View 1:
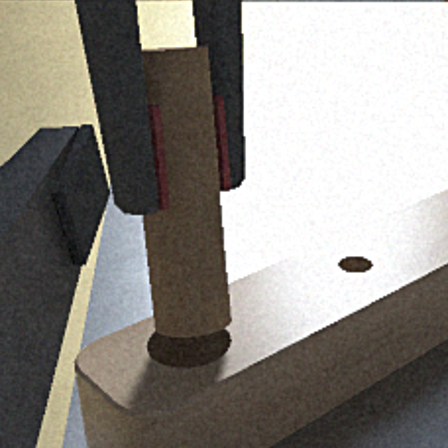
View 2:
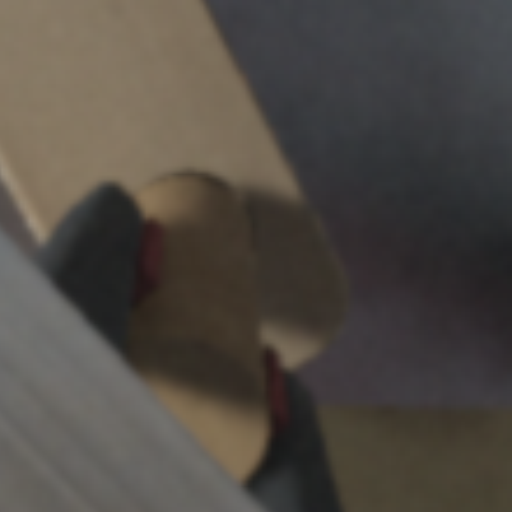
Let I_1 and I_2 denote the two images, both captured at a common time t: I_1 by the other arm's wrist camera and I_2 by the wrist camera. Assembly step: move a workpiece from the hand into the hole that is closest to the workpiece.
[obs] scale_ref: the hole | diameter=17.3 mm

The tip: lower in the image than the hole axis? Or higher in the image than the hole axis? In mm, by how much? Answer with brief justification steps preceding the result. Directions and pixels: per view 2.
Tip at (185, 242), hole at (186, 242)
Gap along the axis ≈ 3.8 mm
Pushed straight in, it lands at (177, 233)
Its miss has a component of 10.0 px up in the image
Scale that way ≈ 8.29 px/mm
Offset = 10.0 / 8.29 = 1.2 mm
Answer: 1.2 mm higher
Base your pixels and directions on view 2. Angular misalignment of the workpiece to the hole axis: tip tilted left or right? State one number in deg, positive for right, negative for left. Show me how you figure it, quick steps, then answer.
Tip at (185, 242)
50 mm back along its center line: (177, 399)
If it were straight, that would be at (326, 391)
The difference has a component of 144.0 px left
At about 10.94 px/mm, that's 144.0 / 10.94 = 13.2 mm
Its rear end leans asin(13.2 / 50) = 15° that way, so its tip points right
Answer: 15
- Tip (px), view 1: (193, 323)
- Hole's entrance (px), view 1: (189, 342)
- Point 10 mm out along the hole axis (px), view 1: (186, 302)
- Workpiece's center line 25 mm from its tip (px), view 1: (181, 205)
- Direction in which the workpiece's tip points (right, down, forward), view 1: [0.03, 0.97, 0.25]
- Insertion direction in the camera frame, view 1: [-0.05, 0.87, 0.49]
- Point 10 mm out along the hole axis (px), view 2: (208, 266)
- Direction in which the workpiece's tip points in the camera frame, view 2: [0.01, -0.25, 0.97]
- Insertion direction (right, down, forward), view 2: [-0.25, -0.24, 0.94]
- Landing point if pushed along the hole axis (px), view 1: (194, 338)
